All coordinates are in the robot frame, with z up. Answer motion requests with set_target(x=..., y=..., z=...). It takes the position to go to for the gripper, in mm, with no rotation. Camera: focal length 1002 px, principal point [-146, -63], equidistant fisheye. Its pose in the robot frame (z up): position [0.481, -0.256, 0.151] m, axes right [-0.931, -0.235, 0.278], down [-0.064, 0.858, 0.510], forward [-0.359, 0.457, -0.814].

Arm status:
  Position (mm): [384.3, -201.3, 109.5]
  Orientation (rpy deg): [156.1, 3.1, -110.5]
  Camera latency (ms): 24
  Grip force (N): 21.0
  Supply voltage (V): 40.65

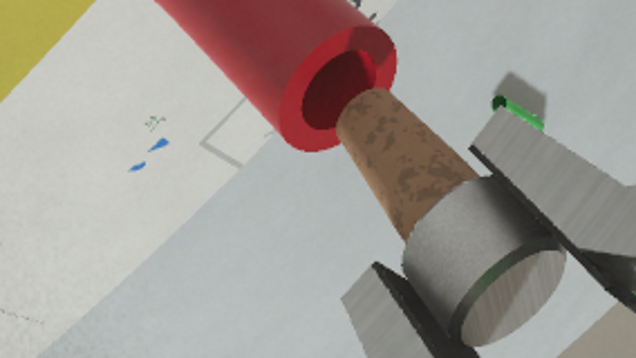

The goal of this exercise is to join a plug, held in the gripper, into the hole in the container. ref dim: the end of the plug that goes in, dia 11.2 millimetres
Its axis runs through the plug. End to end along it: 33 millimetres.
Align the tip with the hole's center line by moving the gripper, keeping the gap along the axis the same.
set_target(x=386.3, y=-202.4, z=109.2)
